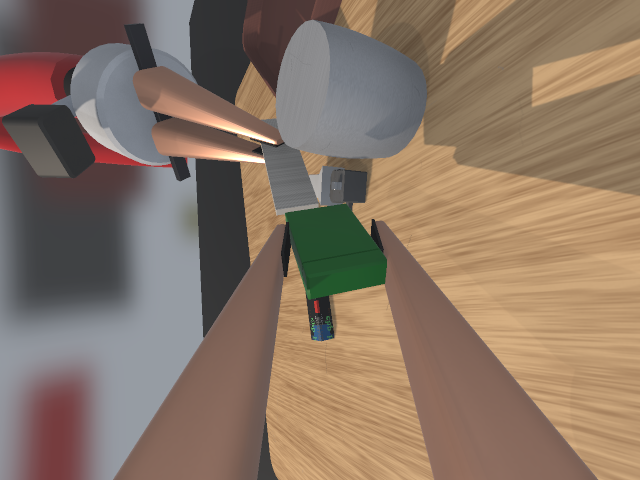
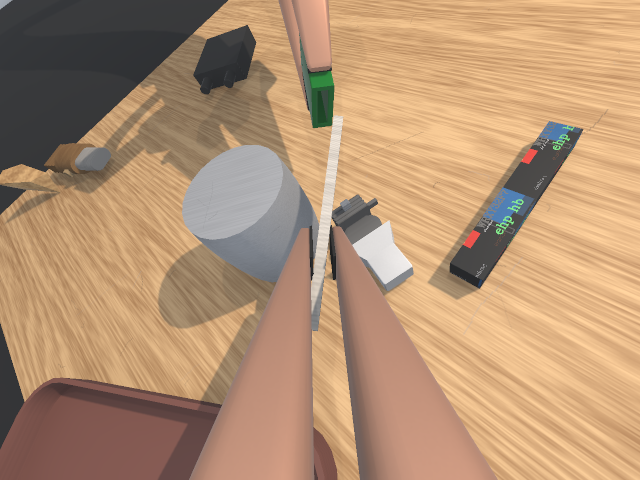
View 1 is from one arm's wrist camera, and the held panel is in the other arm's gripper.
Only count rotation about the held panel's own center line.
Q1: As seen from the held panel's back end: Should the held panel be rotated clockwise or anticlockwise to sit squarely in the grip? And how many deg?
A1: 0°
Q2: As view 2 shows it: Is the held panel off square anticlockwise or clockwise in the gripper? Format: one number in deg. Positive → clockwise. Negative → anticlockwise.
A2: 0
